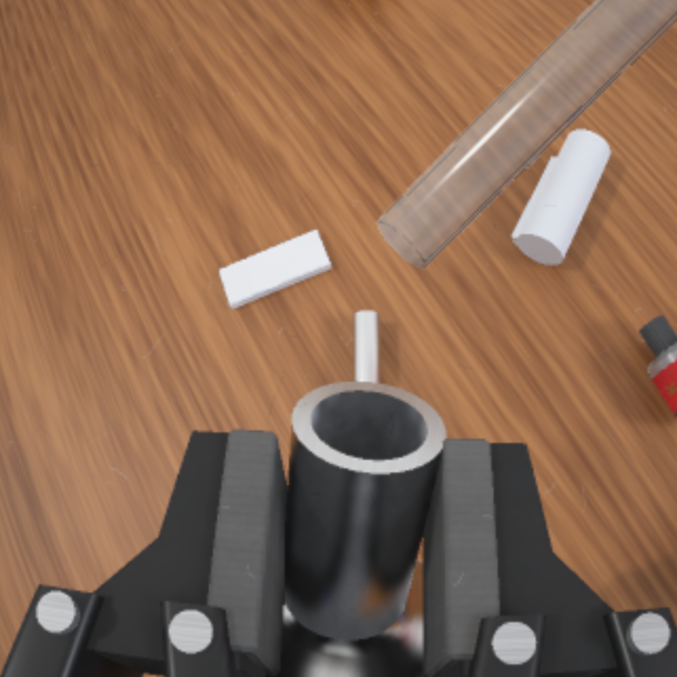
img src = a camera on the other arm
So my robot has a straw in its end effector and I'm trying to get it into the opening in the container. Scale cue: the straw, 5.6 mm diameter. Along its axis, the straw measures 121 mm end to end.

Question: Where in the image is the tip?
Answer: [401, 244]
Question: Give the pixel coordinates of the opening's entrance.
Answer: [369, 423]
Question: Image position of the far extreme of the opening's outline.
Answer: [374, 391]
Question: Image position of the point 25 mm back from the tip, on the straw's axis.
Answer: [615, 31]
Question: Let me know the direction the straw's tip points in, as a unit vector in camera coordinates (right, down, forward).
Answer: [-0.67, 0.66, 0.34]
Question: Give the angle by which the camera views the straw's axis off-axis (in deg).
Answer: 76 deg
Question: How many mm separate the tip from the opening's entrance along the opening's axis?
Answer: 27.1 mm
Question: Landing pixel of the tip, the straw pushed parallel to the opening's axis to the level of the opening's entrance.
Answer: [363, 489]
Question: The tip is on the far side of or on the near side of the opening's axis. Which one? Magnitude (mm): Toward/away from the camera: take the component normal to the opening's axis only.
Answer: Near side, 12.1 mm
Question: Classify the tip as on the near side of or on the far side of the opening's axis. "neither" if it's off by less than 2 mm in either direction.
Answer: Near side
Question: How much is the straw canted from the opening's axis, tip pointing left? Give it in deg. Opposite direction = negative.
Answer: 35
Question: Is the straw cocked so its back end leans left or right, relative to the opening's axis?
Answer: Right
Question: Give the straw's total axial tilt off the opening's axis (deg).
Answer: 35 deg
